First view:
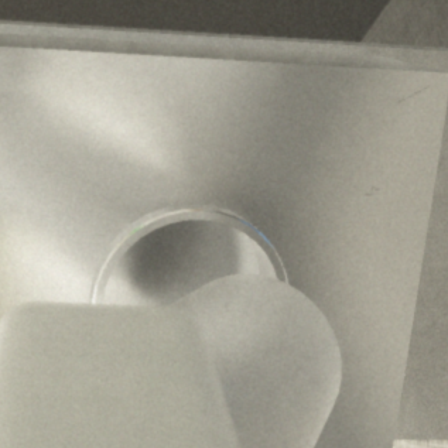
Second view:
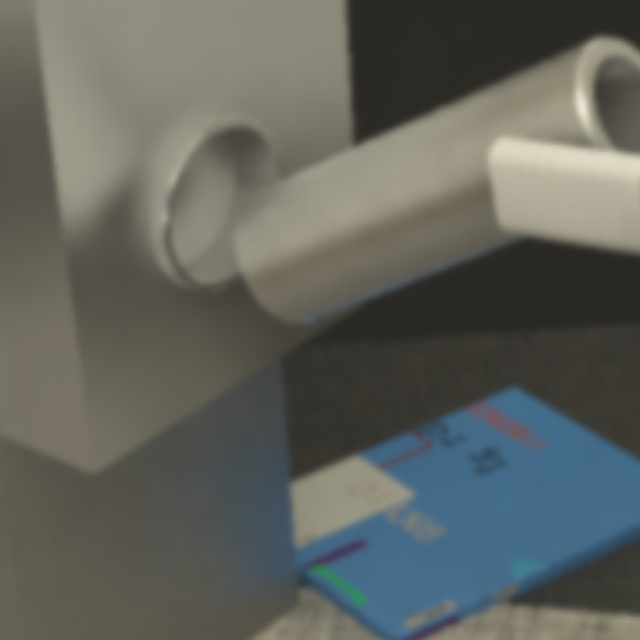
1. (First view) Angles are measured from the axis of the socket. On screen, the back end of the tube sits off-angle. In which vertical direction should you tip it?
Down
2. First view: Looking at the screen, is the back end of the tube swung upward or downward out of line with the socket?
upward
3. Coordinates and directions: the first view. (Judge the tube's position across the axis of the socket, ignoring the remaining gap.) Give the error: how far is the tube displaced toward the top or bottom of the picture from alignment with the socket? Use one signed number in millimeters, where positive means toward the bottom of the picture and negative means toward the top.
+3 mm
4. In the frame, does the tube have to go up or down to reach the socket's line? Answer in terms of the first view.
It has to go up in the frame.
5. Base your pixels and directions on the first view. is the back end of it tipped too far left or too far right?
left
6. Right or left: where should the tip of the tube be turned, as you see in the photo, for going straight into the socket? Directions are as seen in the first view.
left
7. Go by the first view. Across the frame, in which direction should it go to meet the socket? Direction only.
left
